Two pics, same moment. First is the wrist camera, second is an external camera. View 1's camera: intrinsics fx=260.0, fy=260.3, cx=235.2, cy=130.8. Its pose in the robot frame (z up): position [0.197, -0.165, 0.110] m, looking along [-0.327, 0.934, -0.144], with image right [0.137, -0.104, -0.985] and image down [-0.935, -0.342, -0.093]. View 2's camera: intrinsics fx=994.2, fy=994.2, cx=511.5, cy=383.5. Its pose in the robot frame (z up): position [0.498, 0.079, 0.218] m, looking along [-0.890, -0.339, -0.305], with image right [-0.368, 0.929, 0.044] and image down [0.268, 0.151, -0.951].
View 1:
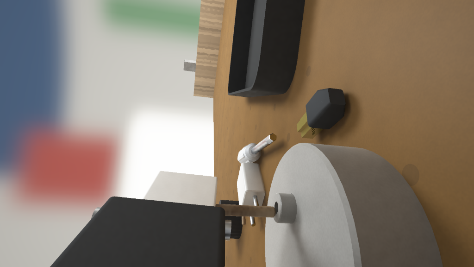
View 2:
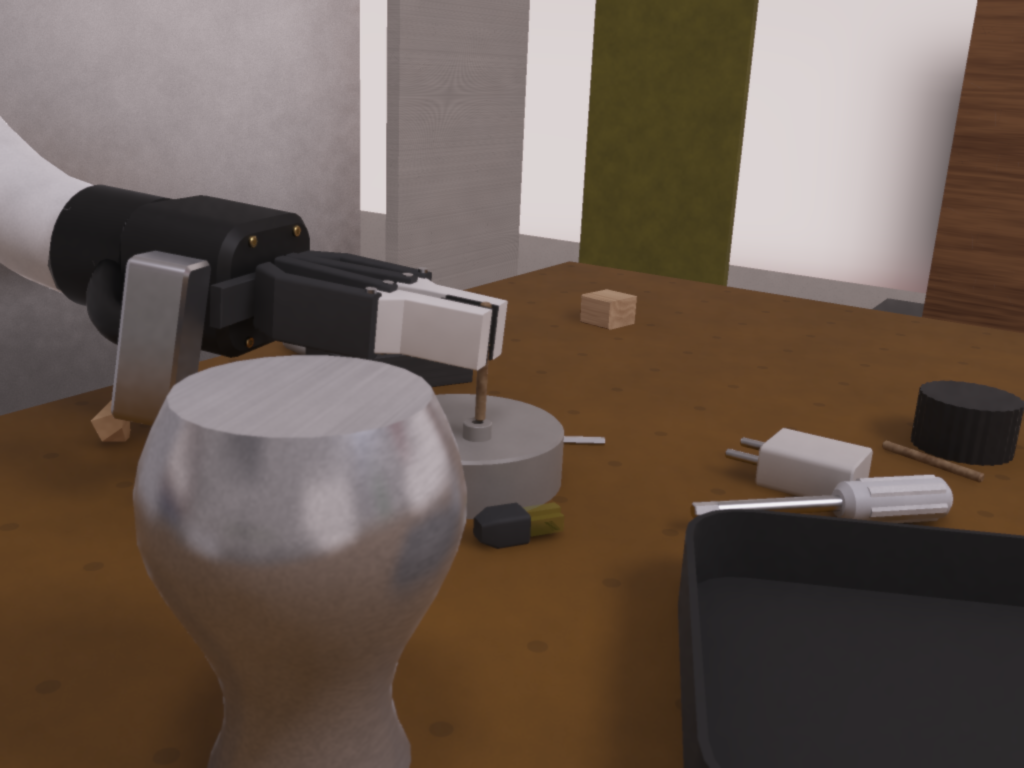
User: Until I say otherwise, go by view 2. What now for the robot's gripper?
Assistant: Shift the gripped part 1 mm to the left and 2 mm nearer to the camera. Then guide it straight in.
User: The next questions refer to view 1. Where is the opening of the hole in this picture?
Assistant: (276, 207)
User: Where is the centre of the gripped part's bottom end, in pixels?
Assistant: (274, 212)
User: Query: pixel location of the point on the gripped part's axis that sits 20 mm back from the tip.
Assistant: (228, 210)
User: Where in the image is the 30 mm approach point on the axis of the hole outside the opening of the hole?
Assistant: (205, 203)
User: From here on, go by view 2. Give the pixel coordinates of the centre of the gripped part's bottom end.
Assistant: (479, 420)
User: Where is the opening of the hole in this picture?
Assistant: (477, 422)
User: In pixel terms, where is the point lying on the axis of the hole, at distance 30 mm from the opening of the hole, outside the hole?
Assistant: (479, 354)
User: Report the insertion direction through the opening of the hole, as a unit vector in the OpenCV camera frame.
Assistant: [-0.04, 0.95, 0.30]
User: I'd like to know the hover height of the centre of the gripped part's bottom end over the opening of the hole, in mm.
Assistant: 0 mm
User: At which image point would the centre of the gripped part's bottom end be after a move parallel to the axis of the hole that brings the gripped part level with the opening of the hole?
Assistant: (479, 420)
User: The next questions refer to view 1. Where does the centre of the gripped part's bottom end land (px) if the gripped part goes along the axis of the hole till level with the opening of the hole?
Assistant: (275, 212)
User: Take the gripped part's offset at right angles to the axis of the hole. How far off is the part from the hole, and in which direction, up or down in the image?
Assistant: 2 mm down
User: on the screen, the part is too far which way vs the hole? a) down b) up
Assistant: a
